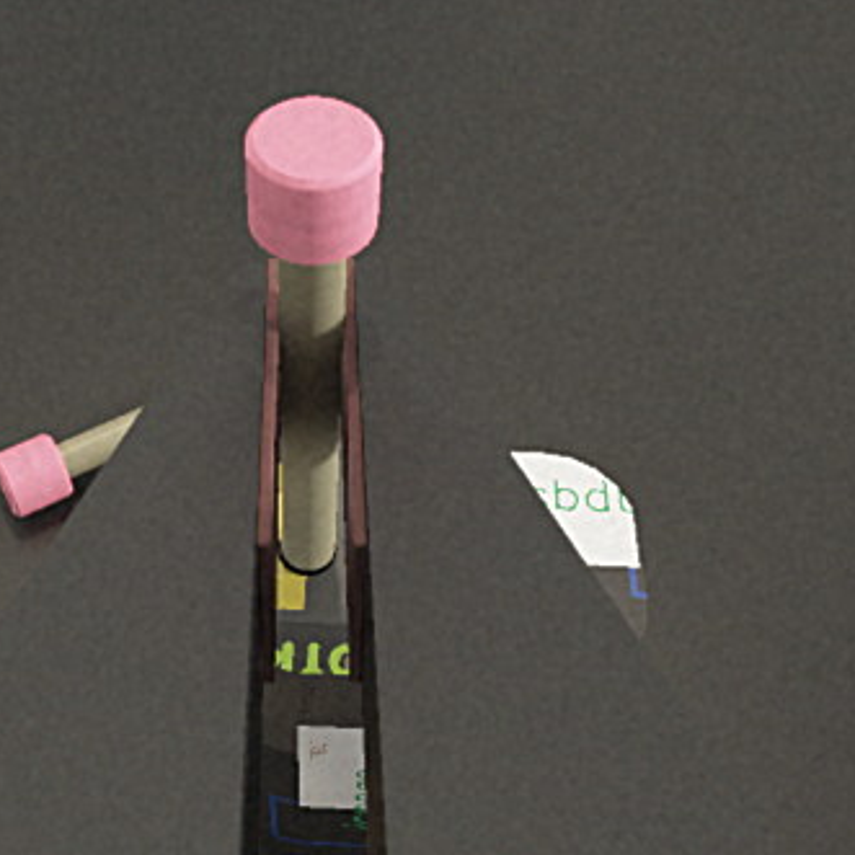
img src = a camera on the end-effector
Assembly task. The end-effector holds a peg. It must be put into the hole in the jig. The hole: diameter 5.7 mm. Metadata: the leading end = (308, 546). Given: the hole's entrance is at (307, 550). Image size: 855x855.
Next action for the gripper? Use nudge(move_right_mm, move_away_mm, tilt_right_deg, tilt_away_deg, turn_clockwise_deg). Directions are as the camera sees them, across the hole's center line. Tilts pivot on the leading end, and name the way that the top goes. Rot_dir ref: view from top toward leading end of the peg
nudge(-0.1, 0.2, -1, 0, 0)

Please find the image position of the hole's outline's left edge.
(277, 550)

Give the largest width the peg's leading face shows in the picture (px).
53 px

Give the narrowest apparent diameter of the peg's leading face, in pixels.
46 px

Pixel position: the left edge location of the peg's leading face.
(282, 546)

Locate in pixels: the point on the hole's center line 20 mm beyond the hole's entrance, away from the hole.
(306, 428)

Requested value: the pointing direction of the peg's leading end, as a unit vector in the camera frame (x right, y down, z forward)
[-0.01, 0.68, 0.74]

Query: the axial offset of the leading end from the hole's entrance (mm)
1.1 mm

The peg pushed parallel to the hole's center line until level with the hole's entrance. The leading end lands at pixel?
(308, 552)

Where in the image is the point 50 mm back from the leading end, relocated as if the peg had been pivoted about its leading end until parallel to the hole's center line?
(305, 164)

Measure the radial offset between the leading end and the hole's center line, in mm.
0.3 mm
